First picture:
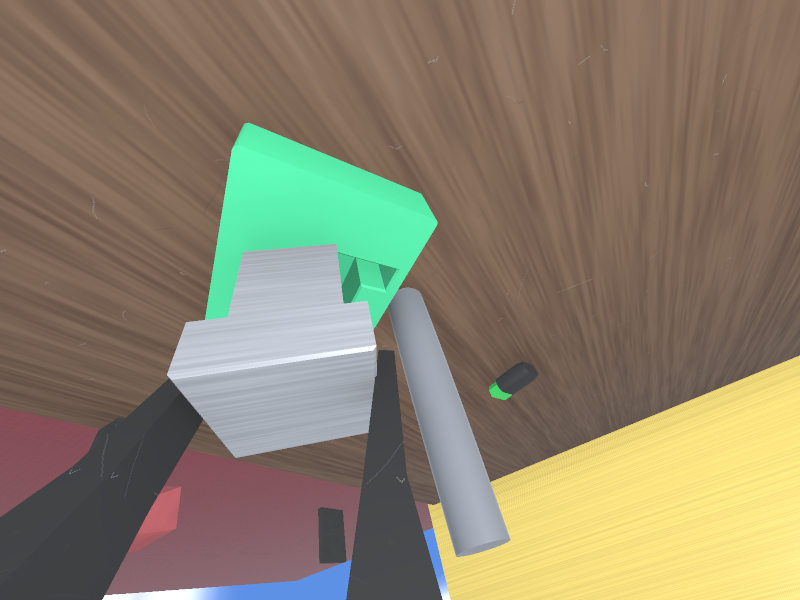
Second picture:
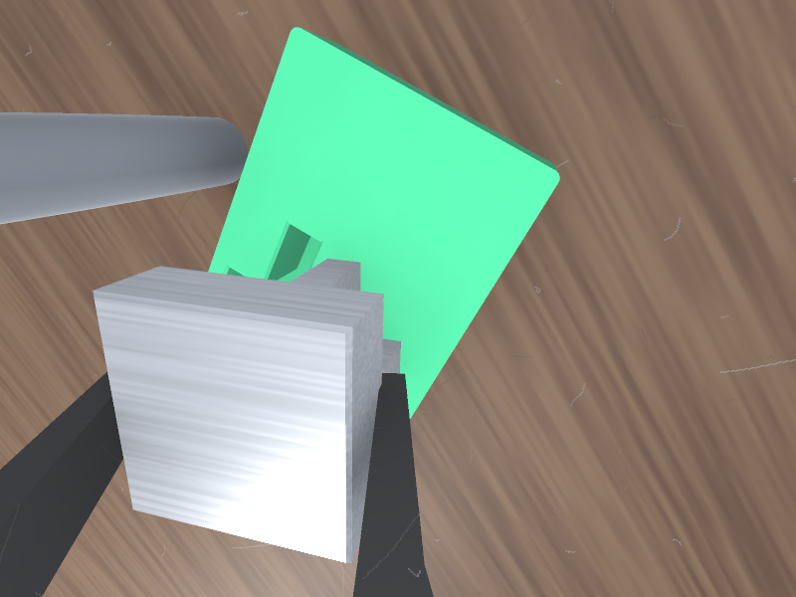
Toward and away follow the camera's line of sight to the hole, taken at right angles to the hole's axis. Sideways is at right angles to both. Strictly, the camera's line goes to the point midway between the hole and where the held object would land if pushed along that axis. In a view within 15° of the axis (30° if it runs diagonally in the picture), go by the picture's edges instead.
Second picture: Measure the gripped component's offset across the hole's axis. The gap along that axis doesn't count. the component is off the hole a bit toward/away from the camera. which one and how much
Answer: toward, 10.8 mm

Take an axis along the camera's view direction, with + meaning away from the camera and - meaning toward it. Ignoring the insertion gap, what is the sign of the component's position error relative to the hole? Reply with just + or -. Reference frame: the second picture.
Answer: -

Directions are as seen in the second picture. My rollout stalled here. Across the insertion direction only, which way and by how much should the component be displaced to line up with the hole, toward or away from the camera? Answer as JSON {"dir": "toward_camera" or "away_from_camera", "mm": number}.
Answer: {"dir": "away_from_camera", "mm": 10.8}

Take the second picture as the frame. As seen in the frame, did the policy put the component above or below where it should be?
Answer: Below

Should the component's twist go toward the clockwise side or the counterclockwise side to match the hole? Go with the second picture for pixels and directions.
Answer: clockwise

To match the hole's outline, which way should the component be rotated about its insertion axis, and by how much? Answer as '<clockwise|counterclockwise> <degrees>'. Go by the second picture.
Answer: clockwise 25

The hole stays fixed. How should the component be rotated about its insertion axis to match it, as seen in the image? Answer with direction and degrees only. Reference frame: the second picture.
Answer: clockwise 25 degrees
